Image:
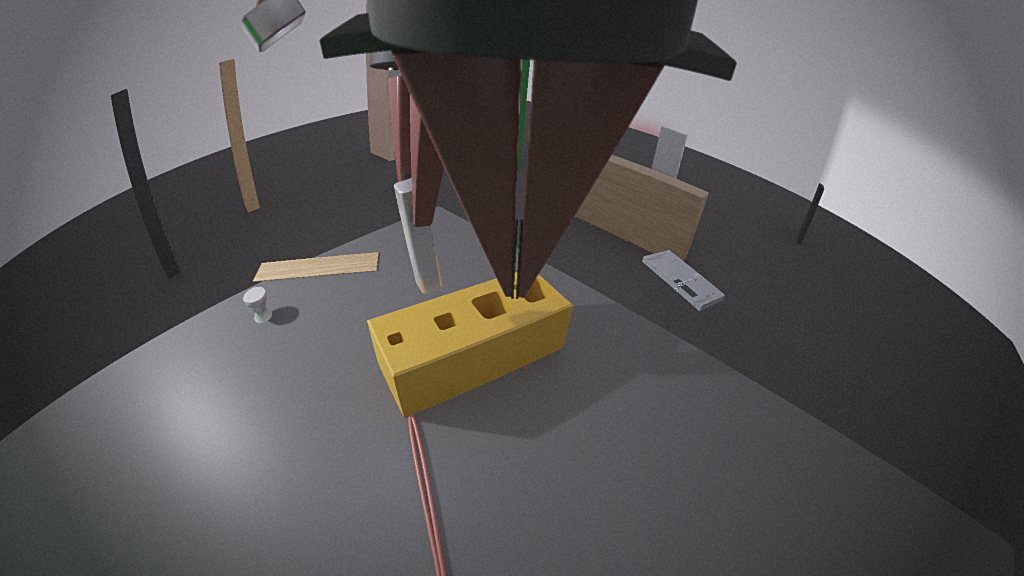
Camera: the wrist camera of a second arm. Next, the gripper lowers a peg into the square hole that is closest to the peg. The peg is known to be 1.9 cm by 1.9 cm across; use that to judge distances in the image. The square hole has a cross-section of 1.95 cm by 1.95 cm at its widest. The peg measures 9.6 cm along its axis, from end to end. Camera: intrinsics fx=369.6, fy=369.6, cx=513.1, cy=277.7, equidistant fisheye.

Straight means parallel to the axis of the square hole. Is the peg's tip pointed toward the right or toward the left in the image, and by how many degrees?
Toward the right, 6°

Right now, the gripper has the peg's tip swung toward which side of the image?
Right

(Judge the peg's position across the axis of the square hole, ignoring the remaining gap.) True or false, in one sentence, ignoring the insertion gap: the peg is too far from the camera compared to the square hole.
True, it is too far from the camera.

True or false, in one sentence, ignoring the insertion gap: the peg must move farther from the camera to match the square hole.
False, it must not move farther from the camera.

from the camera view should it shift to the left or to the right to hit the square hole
to the right

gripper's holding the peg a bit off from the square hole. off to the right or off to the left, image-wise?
to the left

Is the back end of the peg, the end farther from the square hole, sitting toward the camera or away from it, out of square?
Toward the camera
